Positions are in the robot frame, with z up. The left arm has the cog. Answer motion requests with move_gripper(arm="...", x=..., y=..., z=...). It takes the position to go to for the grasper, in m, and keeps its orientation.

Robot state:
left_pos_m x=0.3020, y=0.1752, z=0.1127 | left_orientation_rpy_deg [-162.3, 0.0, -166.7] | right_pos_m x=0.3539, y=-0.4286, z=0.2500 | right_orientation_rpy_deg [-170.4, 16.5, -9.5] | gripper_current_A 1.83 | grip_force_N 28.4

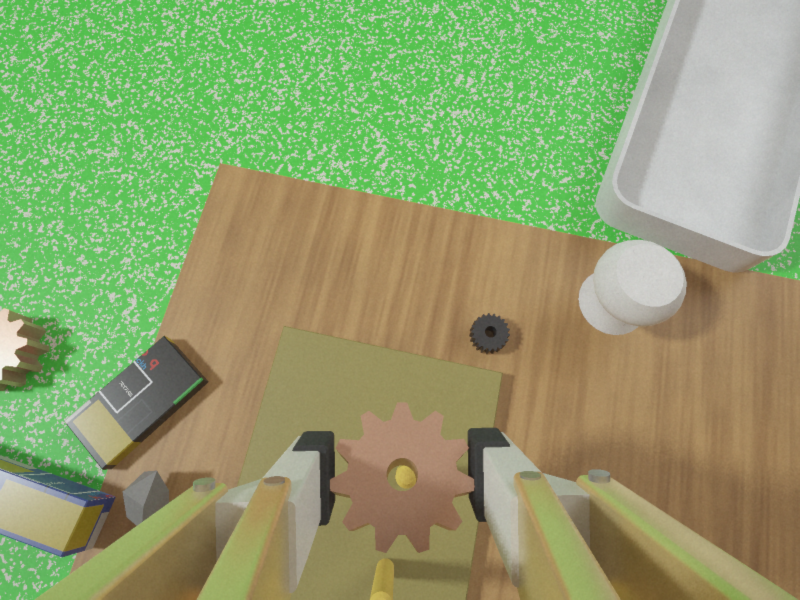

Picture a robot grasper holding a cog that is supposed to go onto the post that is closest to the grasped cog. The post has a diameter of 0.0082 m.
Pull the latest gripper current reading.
1.83 A
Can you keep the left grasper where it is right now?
move_gripper(arm="left", x=0.3020, y=0.1752, z=0.1127)
